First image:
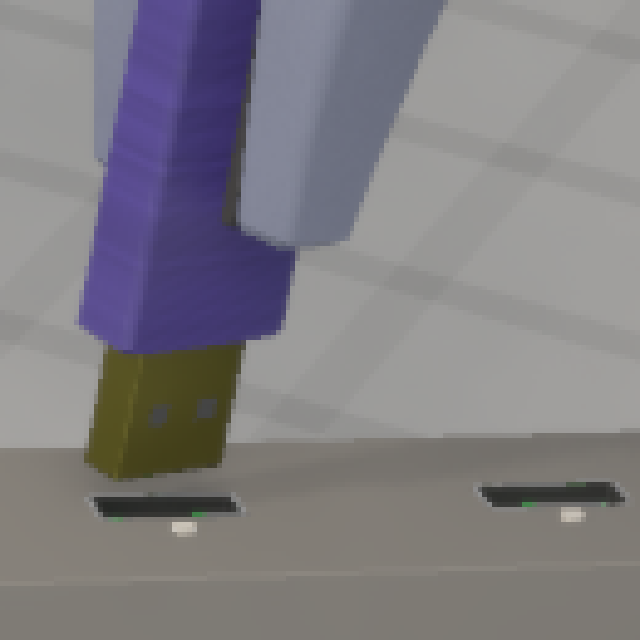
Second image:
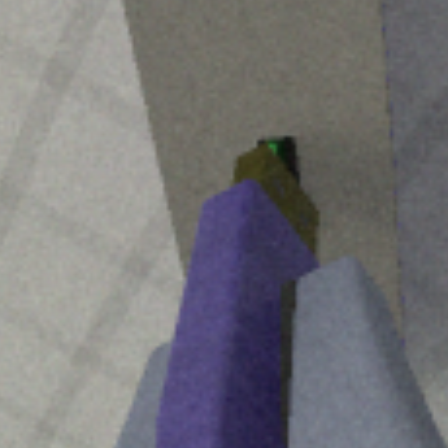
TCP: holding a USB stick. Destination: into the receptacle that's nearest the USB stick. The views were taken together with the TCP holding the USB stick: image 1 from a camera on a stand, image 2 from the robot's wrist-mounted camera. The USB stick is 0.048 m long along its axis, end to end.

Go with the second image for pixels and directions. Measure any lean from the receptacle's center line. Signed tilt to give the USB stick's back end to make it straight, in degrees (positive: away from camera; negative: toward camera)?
-5.6°
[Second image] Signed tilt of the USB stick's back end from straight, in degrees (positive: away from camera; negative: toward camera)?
+5.6°
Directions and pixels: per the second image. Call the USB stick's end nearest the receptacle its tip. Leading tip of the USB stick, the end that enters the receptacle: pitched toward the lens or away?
Toward the lens
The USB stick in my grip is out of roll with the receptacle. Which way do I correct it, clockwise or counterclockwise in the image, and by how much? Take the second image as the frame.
Clockwise, by 25.2°.
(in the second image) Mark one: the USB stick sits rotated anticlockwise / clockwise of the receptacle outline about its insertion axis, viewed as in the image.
anticlockwise
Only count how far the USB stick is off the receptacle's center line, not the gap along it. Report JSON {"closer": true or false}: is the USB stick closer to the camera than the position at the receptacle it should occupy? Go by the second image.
{"closer": true}
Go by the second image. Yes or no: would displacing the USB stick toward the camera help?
No
